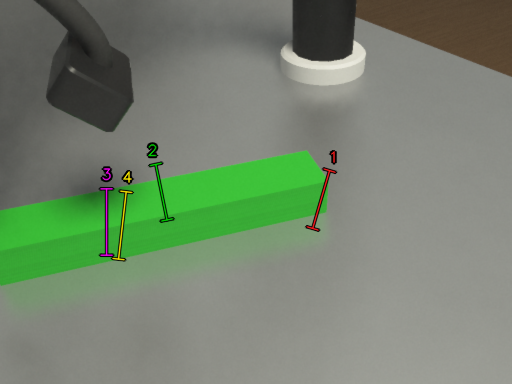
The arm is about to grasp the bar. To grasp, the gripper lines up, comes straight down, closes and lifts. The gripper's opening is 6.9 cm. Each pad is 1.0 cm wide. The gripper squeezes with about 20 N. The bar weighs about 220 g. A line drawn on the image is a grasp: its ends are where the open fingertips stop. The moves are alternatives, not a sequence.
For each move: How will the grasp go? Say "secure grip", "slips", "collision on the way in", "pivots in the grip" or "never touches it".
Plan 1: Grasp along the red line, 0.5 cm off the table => slips
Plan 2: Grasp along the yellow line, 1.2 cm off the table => secure grip
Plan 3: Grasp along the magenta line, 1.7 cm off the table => secure grip
